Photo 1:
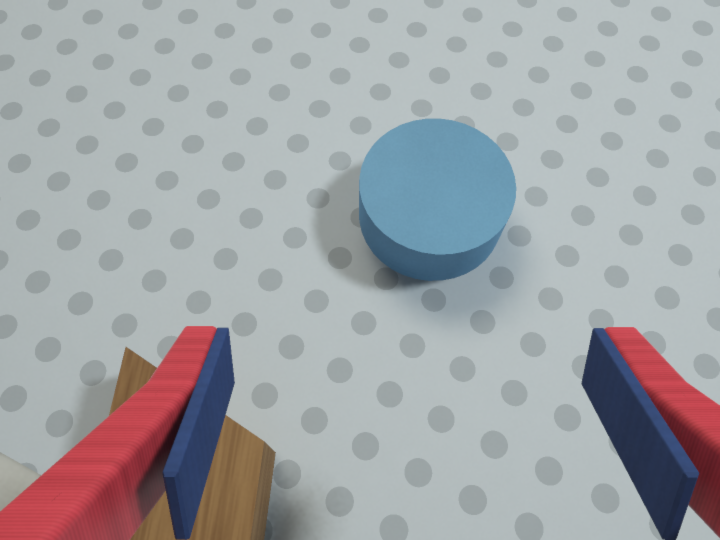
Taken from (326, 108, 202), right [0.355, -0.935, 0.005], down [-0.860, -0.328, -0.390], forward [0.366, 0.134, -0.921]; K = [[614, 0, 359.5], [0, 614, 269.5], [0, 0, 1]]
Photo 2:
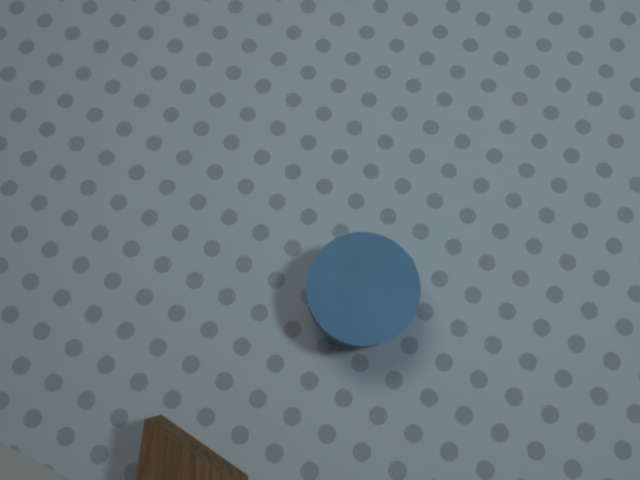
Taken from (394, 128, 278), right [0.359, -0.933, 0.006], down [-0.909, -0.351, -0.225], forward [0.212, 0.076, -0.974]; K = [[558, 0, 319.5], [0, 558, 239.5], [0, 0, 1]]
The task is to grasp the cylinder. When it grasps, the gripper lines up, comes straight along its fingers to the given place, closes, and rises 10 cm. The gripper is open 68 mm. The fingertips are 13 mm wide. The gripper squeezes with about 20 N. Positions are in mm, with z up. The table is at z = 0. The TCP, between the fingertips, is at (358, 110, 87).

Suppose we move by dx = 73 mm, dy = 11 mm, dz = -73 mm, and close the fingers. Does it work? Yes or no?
Yes
